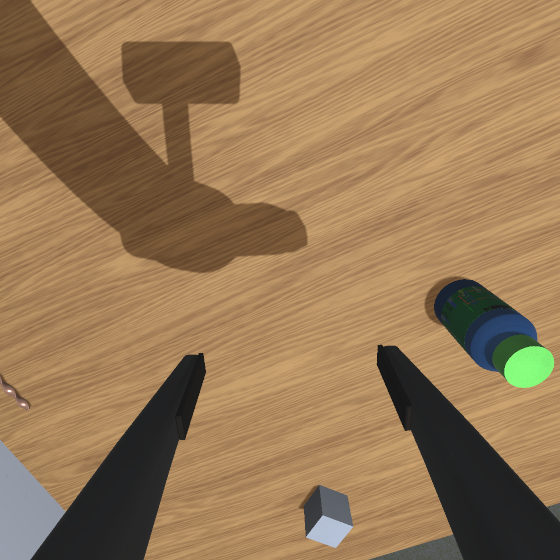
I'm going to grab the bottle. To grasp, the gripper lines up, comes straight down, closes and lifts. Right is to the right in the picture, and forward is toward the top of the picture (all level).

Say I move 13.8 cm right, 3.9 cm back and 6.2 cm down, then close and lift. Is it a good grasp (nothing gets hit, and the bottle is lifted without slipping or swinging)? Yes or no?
Yes
